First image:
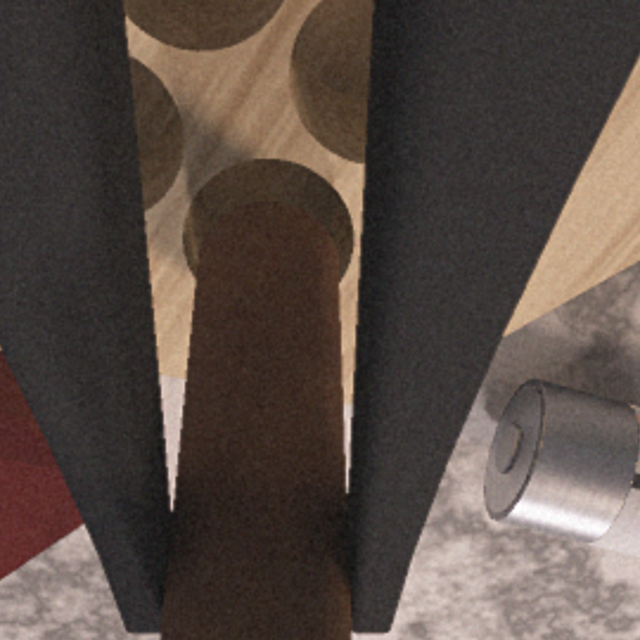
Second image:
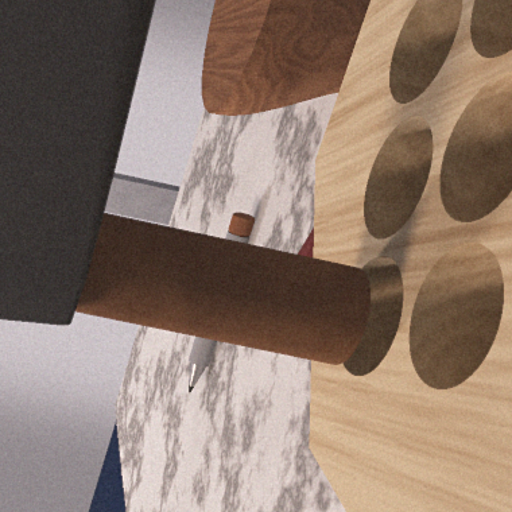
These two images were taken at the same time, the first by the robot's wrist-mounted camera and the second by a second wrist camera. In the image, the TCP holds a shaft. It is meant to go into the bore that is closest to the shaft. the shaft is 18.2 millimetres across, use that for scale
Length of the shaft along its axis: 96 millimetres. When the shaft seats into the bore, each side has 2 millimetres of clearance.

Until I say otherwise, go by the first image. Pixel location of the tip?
(268, 267)

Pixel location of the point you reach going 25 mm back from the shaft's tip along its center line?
(264, 379)

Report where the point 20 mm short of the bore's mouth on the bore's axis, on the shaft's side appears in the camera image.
(267, 326)

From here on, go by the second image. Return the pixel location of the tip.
(344, 316)

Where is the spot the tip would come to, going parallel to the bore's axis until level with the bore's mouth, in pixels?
(364, 320)

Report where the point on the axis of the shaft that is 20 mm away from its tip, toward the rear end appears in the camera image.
(239, 294)

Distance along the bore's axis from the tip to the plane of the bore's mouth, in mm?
3.9 mm

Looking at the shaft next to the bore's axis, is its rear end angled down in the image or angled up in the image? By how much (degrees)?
0°

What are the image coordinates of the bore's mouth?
(368, 316)

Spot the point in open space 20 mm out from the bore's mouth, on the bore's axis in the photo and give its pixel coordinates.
(263, 294)

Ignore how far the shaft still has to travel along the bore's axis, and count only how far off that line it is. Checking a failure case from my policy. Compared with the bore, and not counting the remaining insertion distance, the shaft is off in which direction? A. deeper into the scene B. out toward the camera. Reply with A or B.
A

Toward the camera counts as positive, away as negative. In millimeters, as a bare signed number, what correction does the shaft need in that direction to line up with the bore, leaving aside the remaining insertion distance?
1.2

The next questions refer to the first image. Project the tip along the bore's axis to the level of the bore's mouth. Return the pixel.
(268, 252)

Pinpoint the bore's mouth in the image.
(268, 241)

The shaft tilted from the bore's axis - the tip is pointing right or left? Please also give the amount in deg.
0°

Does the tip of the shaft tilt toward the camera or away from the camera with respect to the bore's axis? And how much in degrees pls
0°

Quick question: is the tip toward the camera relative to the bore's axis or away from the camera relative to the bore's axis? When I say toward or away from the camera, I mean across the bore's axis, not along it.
Away
